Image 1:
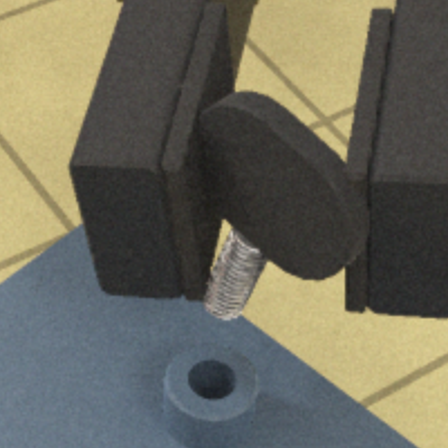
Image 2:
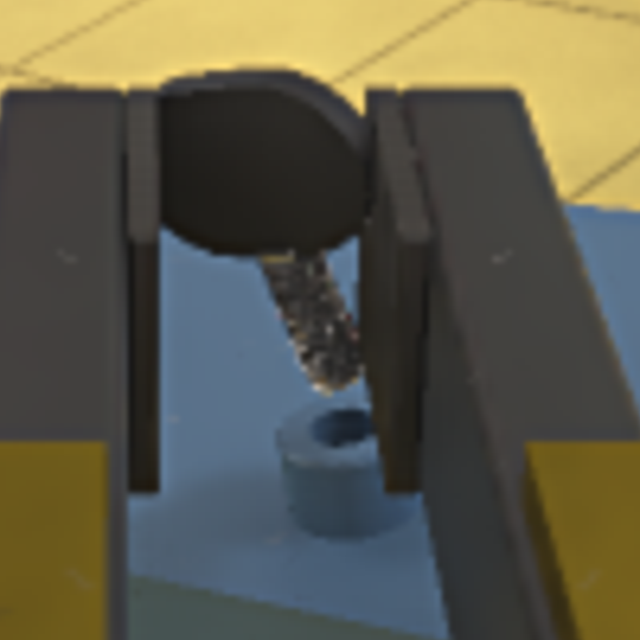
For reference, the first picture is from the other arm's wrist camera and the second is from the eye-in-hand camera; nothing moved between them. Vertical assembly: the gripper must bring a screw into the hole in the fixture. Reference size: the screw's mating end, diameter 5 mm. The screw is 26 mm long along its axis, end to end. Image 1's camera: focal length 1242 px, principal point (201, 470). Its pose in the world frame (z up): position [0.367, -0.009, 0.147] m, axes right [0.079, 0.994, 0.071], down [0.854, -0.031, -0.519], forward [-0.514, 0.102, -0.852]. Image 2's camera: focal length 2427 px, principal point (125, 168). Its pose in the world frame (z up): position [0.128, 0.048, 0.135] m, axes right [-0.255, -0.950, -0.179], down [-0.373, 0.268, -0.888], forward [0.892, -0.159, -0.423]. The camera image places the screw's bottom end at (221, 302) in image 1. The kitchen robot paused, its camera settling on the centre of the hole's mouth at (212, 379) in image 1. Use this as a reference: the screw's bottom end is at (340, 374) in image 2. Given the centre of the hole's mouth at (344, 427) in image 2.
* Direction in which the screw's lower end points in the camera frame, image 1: [-0.27, 0.47, 0.84]
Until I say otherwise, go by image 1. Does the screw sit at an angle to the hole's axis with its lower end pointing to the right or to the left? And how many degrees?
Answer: Left, 12 deg
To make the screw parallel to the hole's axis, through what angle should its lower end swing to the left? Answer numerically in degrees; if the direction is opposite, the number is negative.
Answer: -12
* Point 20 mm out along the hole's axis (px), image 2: (306, 202)
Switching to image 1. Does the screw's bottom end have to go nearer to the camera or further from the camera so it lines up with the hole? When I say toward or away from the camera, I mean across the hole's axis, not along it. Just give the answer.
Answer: Nearer
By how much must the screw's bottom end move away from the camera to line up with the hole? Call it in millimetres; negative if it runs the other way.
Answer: -5.0
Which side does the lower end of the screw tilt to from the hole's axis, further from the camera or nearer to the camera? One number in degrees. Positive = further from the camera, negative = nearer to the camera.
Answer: +1
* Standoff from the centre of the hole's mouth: 7.7 mm
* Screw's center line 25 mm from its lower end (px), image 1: (297, 145)
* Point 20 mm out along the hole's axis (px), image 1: (228, 262)
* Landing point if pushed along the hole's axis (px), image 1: (216, 344)
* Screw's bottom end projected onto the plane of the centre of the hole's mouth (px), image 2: (354, 460)
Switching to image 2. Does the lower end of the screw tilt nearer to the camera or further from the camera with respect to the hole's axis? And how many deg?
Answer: 0 deg
